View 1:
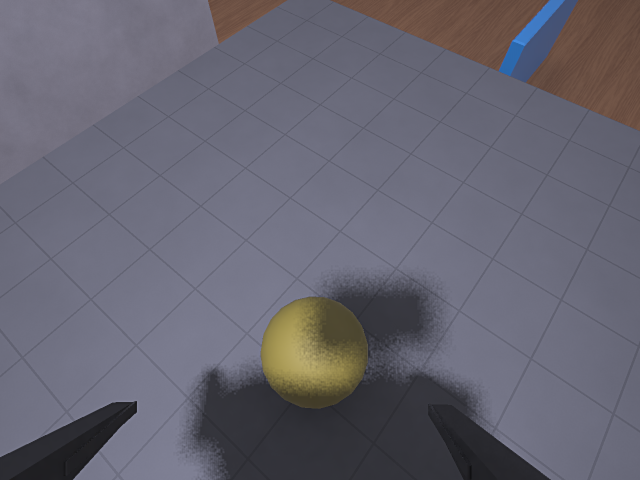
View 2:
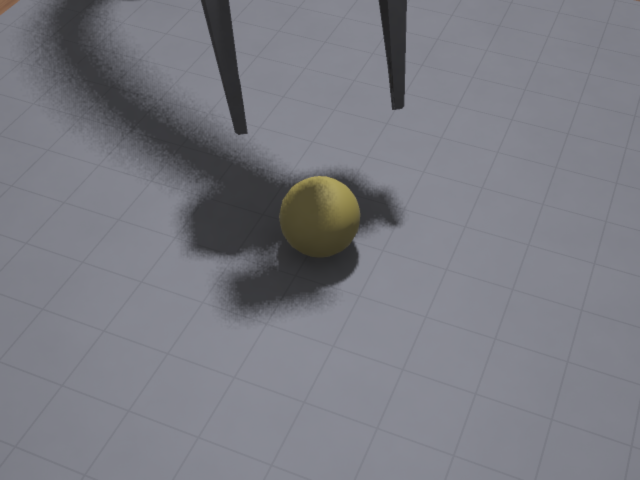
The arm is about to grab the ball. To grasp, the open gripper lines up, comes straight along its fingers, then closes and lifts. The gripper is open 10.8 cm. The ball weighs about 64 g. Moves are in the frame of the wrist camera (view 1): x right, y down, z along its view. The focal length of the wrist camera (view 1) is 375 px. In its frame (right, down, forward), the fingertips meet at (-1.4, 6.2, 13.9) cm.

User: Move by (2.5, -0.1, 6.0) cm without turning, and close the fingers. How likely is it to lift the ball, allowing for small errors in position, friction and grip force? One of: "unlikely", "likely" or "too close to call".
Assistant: too close to call

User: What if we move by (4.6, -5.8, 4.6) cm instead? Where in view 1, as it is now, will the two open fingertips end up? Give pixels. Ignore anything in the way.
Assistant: (276, 248) and (495, 249)

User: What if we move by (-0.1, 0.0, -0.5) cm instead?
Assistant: (129, 410) and (429, 413)

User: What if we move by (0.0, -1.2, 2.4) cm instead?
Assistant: (163, 354) and (412, 355)

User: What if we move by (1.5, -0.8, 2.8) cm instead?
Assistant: (200, 360) and (442, 362)
